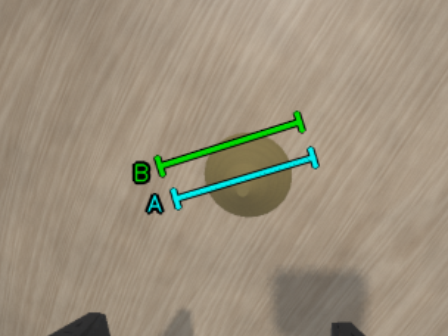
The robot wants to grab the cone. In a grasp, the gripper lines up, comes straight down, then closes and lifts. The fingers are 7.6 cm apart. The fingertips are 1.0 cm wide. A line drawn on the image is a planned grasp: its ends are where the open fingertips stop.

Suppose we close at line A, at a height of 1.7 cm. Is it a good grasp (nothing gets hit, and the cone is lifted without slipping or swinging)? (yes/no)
no
